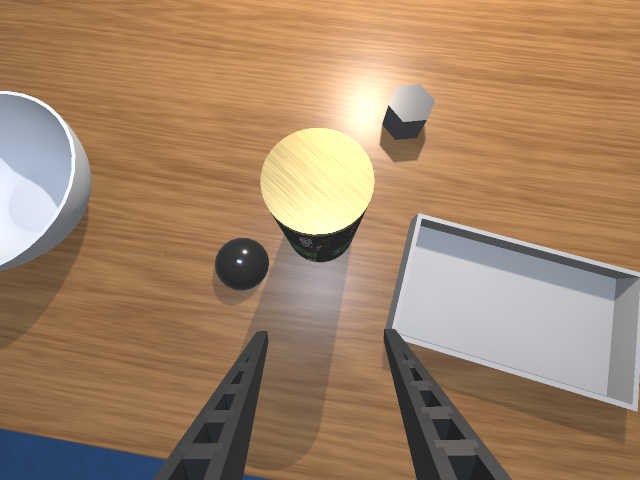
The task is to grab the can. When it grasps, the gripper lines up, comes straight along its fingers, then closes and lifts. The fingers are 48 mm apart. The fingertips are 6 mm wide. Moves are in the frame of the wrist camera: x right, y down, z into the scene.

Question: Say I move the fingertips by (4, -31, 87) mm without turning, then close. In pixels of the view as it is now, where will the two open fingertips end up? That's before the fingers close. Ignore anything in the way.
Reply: (296, 251) and (362, 250)

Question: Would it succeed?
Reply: No.

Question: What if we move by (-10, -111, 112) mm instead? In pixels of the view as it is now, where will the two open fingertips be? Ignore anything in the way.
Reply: (281, 151) and (340, 150)

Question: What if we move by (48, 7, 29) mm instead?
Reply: (370, 329) and (463, 327)

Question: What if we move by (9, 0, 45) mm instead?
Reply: (297, 309) and (381, 307)

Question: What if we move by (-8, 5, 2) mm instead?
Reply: (250, 347) and (364, 345)

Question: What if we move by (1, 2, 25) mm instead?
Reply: (278, 322) and (373, 320)

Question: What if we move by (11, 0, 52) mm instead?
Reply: (303, 306) and (383, 305)

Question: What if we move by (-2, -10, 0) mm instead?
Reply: (264, 313) and (379, 310)

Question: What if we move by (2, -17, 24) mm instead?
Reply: (281, 285) and (377, 283)
